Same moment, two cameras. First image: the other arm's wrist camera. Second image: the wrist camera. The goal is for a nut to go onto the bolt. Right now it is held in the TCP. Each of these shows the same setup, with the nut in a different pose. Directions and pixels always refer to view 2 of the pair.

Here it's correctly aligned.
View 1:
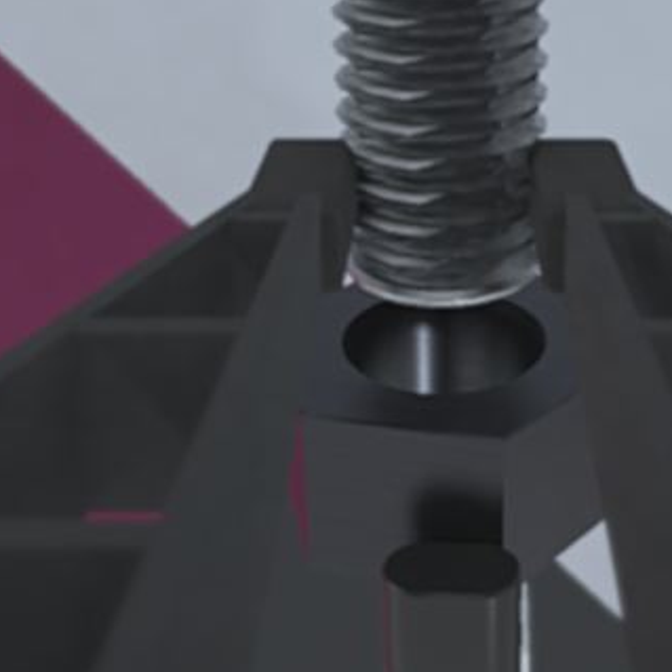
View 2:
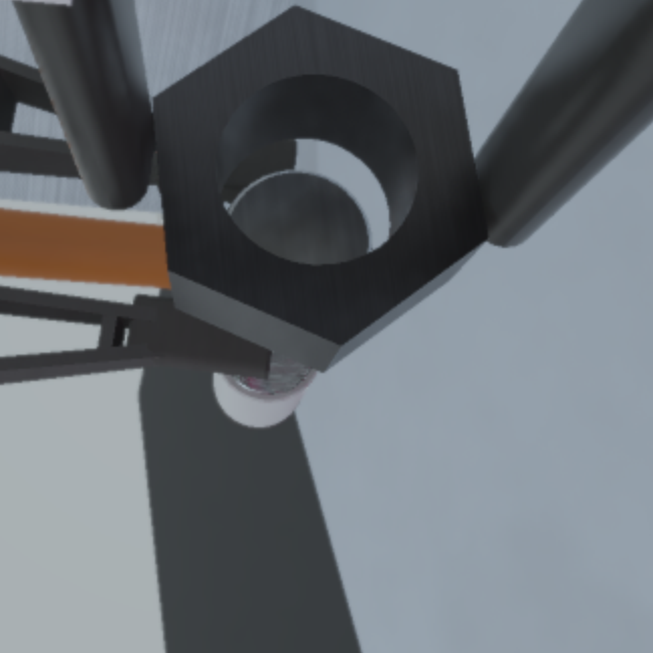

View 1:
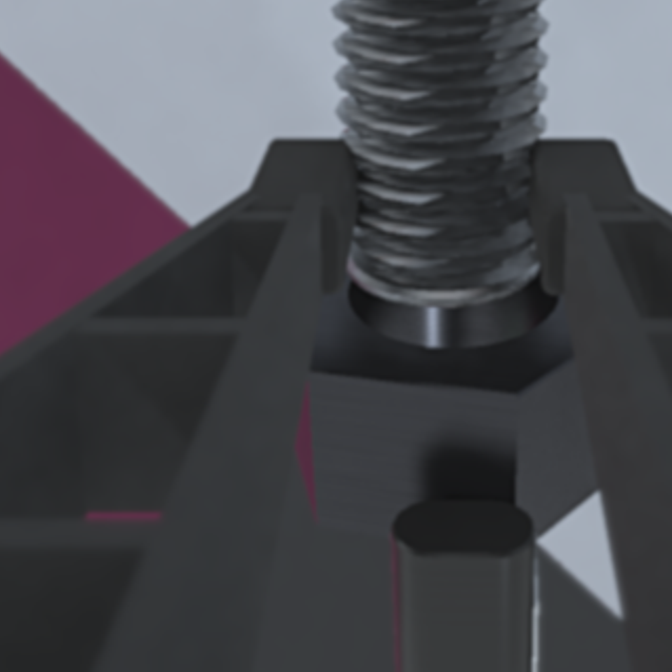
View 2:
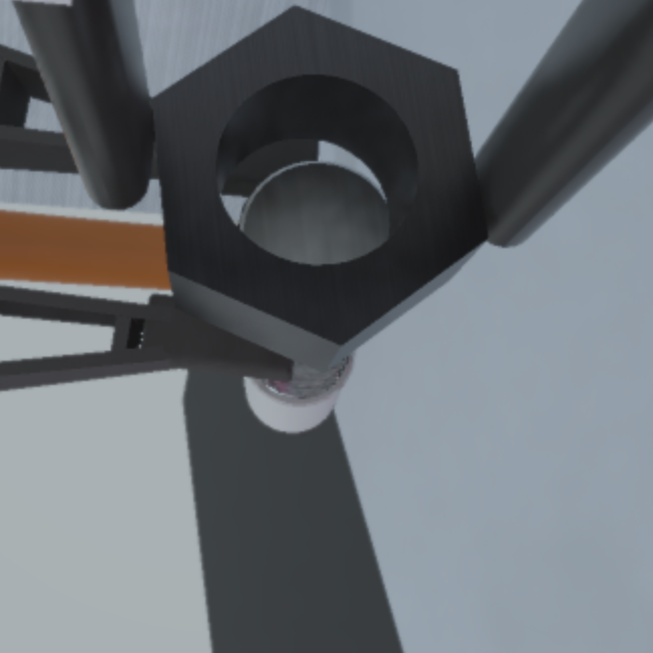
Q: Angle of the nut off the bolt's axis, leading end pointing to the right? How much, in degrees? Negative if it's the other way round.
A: -3
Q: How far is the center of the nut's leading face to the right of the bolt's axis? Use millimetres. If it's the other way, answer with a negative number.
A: -2.5
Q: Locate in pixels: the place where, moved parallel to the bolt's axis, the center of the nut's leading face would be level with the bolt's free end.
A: [302, 223]
